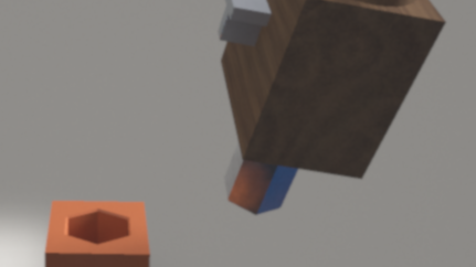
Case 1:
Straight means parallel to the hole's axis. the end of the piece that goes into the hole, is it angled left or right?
left
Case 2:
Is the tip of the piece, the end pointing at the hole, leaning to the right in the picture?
No
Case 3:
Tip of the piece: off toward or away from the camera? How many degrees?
Away, 14°
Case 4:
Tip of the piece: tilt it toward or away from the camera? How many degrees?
Toward, 14°
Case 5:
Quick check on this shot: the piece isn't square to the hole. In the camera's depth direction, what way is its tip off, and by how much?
Away from the camera, 14°
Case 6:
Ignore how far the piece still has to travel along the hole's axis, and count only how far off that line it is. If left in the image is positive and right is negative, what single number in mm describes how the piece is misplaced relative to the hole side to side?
-26 mm
